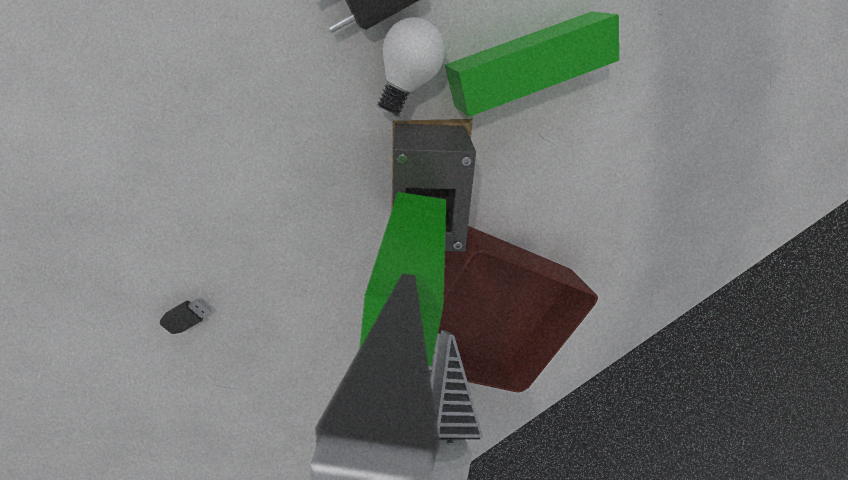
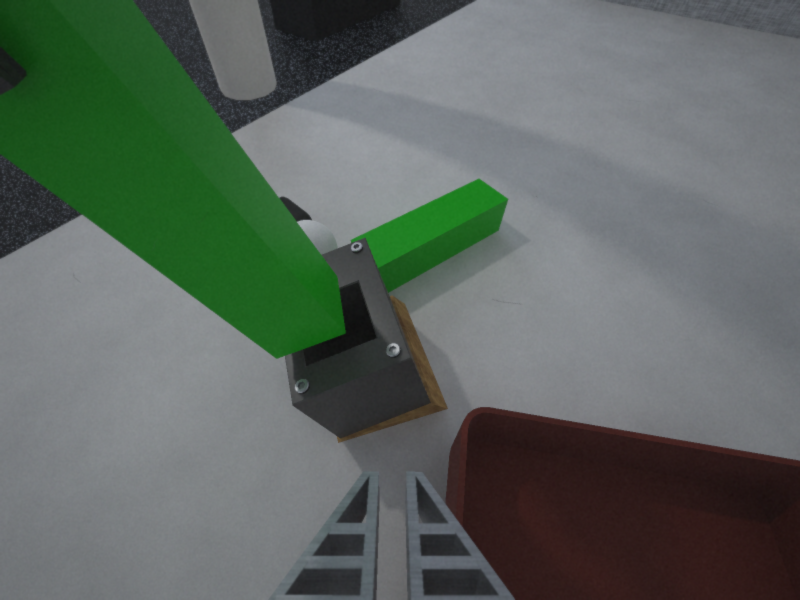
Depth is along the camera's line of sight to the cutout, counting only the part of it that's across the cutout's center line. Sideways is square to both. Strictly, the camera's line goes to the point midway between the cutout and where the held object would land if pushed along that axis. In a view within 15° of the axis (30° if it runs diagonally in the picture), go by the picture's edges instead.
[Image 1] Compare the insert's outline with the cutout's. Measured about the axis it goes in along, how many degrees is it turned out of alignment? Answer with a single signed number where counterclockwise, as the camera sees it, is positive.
-5 degrees

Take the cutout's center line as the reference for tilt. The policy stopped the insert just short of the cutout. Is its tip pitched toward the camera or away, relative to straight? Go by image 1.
Its tip is pitched away from the camera.

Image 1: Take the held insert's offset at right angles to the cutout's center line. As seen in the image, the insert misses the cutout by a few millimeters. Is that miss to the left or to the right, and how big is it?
To the left, 7.0 mm

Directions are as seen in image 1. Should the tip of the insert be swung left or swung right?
It should be swung left.

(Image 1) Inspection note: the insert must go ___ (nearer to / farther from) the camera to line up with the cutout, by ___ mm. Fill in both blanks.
Farther from, 0.9 mm

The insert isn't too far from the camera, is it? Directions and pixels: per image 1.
No, it isn't.

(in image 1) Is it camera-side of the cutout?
Yes.
